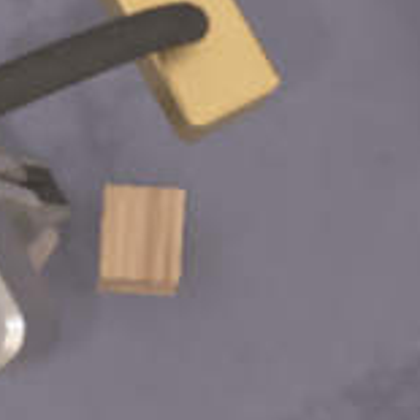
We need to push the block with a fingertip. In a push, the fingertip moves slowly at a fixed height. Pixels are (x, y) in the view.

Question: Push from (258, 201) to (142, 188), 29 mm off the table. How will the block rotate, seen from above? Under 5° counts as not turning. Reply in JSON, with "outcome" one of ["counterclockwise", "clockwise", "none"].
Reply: {"outcome": "counterclockwise"}
